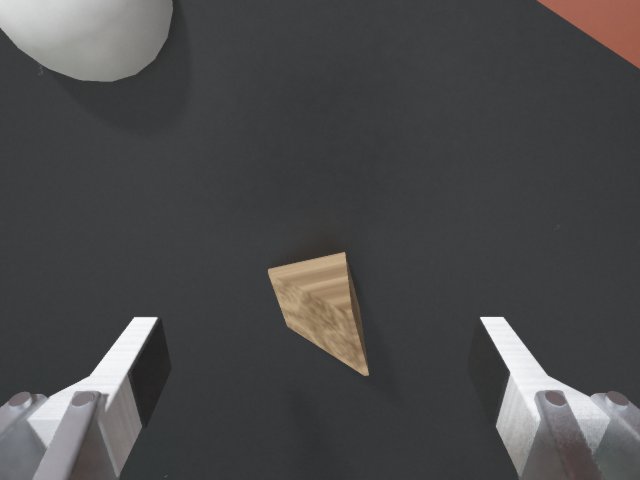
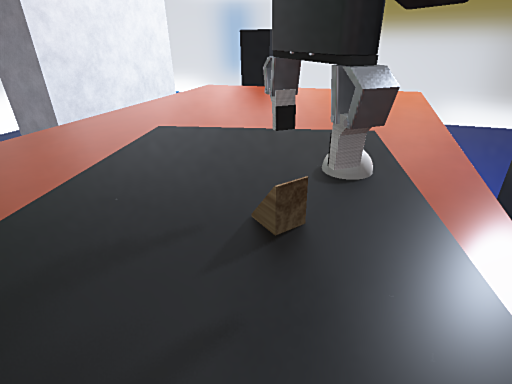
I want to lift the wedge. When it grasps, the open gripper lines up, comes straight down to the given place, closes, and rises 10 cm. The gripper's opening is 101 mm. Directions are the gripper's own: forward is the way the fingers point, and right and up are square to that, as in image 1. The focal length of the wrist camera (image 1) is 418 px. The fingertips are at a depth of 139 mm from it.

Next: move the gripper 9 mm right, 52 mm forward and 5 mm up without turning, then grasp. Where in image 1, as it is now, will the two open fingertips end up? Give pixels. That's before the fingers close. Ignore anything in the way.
(225, 256) and (455, 255)

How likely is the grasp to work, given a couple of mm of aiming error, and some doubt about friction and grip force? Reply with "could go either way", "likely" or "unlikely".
unlikely
